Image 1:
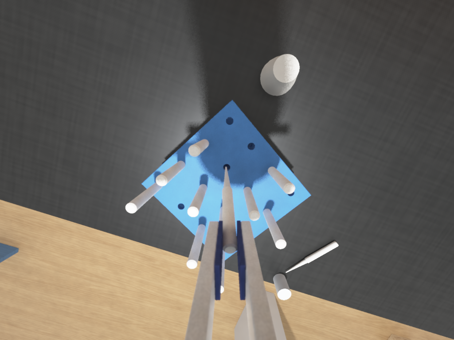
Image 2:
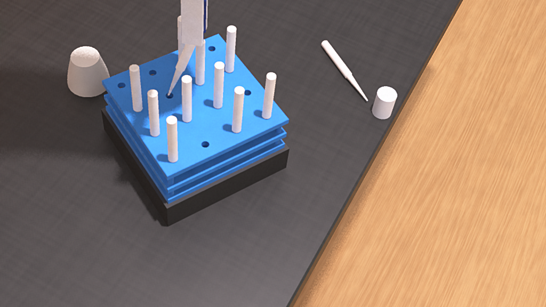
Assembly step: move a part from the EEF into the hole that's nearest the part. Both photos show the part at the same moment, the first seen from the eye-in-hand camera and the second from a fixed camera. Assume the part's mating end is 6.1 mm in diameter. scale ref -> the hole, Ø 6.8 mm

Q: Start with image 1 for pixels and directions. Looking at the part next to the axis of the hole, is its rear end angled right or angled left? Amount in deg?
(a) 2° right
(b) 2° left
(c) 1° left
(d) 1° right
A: a
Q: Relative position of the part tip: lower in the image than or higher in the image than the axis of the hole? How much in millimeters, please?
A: Higher, 0.7 mm
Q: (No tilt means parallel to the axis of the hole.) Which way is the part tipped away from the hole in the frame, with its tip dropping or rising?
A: rising
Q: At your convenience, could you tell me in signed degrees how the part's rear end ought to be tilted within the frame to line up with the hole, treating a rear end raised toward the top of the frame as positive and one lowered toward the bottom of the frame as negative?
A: +17°
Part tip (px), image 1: (226, 167)
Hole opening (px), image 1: (226, 167)
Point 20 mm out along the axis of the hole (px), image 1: (226, 172)
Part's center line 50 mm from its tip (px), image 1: (227, 202)
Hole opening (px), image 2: (169, 95)
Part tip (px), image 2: (168, 95)
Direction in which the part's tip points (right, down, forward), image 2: [-0.37, 0.55, 0.75]
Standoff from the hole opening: 1.3 mm
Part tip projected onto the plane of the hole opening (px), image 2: (168, 96)
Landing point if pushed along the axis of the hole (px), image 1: (226, 166)
